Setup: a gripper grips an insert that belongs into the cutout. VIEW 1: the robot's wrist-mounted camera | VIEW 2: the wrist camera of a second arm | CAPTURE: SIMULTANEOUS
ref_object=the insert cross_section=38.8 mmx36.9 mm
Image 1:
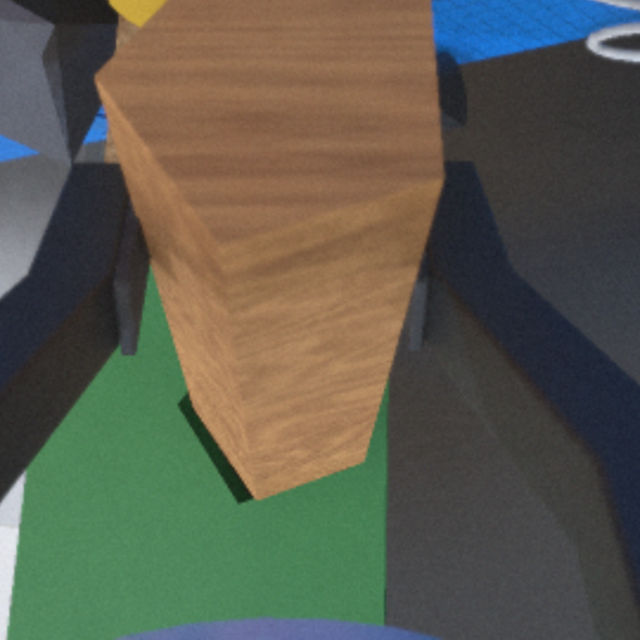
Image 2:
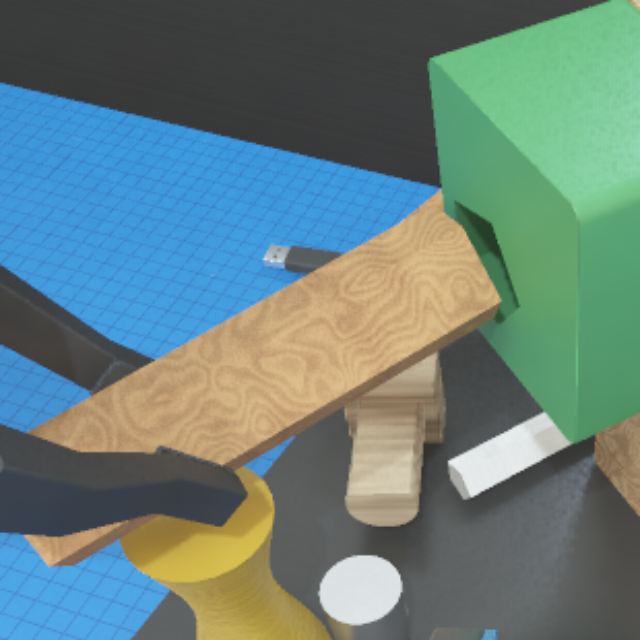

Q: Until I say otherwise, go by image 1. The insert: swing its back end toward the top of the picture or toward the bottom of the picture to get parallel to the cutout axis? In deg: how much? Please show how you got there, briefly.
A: Tip at (287, 406)
50 mm back along its center line: (286, 339)
If it were straight, that would be at (285, 392)
The difference has a component of 53.5 px toward the top of the picture
At about 5.76 px/mm, that's 53.5 / 5.76 = 9.3 mm
Its back end leans asin(9.3 / 50) = 11° that way, so its tip points toward the bottom of the picture
=> 11° down
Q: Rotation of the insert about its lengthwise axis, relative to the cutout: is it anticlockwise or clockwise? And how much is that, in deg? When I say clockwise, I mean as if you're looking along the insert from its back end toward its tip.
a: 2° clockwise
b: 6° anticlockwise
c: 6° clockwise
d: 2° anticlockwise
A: d
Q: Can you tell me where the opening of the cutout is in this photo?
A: (272, 407)
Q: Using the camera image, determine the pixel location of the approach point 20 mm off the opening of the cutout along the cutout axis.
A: (271, 402)
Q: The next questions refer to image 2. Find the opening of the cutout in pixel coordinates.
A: (484, 264)
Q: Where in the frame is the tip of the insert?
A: (468, 263)
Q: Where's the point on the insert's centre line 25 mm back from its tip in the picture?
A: (398, 303)
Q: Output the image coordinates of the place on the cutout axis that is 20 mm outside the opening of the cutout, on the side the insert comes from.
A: (426, 288)
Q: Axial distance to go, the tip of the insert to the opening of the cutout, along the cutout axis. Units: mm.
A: 3.7 mm
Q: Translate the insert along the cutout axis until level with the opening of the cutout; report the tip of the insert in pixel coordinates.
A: (479, 258)
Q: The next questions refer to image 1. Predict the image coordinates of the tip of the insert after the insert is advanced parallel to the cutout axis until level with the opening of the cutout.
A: (287, 407)
